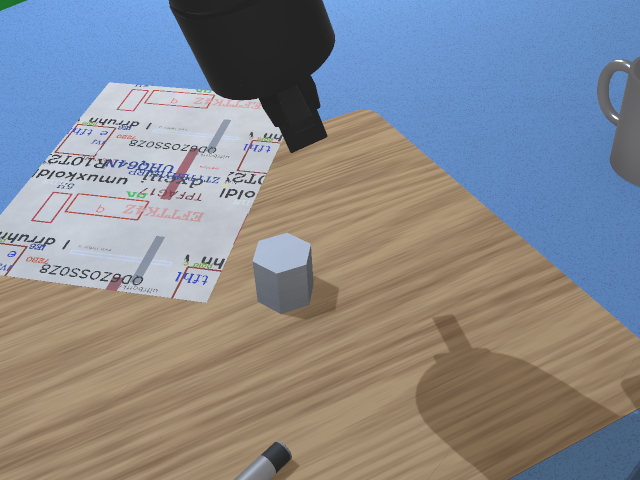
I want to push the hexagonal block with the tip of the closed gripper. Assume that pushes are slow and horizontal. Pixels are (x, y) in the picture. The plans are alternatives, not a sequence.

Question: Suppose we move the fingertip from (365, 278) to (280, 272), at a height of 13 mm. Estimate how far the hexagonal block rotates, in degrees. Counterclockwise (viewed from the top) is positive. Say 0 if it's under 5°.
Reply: 25

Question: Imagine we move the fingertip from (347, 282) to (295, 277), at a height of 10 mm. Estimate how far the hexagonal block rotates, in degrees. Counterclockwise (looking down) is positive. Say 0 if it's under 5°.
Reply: 29
